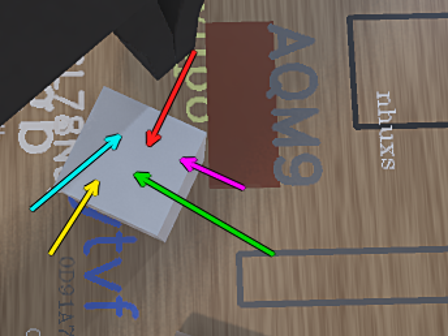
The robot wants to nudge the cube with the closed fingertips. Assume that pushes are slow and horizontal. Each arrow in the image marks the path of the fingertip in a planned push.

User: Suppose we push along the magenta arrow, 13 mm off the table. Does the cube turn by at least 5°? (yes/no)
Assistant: yes

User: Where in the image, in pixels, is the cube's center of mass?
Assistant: (137, 172)

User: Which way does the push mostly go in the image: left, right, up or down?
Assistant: left
